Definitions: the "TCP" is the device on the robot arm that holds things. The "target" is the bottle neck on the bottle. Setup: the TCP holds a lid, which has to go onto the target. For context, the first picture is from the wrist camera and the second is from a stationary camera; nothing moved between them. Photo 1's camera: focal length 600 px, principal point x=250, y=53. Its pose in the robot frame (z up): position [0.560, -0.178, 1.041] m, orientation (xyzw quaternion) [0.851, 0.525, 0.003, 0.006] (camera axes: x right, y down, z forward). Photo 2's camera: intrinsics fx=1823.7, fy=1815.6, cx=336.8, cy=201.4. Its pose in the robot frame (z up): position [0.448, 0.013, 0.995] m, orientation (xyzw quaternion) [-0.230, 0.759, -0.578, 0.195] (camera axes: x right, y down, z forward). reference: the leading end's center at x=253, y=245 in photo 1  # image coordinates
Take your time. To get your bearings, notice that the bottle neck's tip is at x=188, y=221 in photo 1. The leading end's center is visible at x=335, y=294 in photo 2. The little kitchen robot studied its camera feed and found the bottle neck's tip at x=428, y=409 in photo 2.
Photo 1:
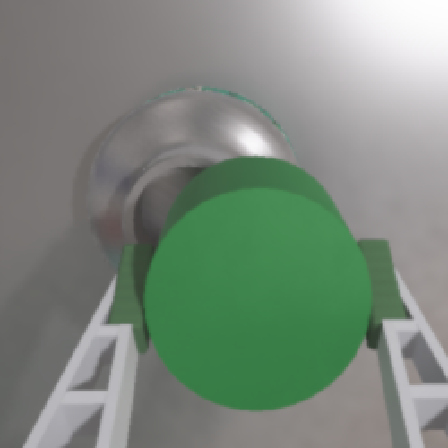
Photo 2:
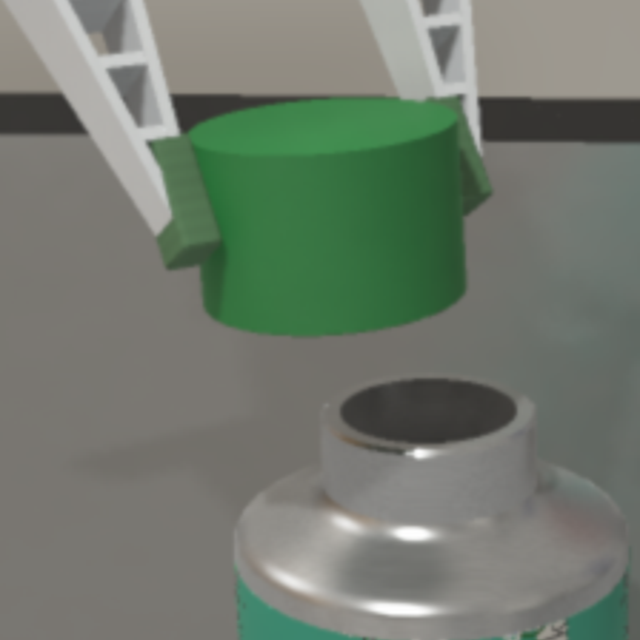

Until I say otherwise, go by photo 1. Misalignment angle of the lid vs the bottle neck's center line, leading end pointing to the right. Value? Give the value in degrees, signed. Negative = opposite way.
-2
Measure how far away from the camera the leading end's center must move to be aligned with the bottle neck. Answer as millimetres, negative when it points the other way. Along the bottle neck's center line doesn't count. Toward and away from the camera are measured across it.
4
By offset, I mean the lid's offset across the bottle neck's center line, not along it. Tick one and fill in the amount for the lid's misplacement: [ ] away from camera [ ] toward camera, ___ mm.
Toward camera, 4 mm
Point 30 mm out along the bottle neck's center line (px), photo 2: x=425, y=225
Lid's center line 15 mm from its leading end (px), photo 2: x=327, y=197
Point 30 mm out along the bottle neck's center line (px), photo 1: x=172, y=264
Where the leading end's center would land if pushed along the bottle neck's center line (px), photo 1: x=253, y=216
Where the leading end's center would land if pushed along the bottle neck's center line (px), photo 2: x=339, y=433
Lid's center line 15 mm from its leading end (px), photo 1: x=256, y=274
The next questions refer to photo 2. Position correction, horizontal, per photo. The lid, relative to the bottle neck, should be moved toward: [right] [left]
Right
